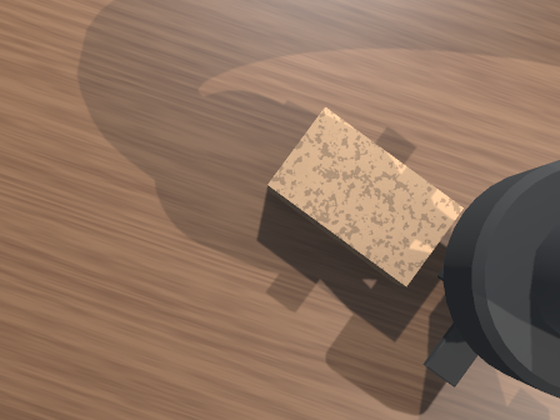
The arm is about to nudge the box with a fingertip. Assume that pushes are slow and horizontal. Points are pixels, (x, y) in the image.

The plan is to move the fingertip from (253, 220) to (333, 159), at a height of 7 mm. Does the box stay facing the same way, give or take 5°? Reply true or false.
false
